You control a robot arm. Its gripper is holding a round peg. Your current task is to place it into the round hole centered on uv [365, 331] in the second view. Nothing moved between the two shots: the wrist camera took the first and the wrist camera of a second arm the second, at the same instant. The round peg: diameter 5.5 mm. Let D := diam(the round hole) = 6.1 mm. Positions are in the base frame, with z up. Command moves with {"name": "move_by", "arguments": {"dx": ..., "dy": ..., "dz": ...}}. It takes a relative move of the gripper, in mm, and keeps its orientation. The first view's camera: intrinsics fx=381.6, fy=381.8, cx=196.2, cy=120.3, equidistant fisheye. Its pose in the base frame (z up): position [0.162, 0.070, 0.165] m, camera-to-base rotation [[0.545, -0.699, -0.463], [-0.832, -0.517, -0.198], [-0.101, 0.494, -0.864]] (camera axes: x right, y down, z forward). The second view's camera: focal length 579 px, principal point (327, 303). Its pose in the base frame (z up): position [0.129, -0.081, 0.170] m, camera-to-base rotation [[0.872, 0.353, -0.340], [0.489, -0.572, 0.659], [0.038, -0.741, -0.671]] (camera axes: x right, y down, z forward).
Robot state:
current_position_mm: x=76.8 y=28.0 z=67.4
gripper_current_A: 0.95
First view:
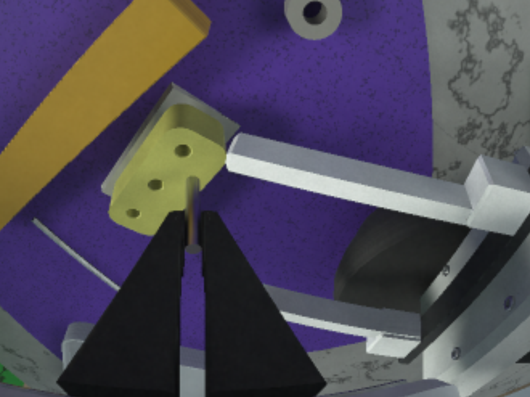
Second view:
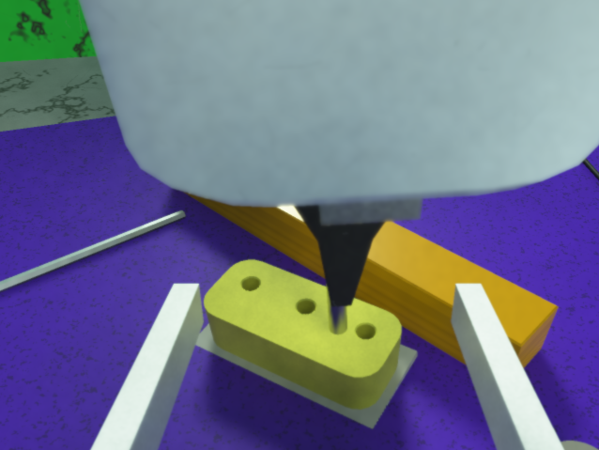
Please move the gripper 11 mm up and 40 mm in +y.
{"name": "move_by", "arguments": {"dx": 0.0, "dy": 40.0, "dz": 11.0}}
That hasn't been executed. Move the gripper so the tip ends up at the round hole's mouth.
{"name": "move_by", "arguments": {"dx": 5.4, "dy": 8.7, "dz": -6.2}}
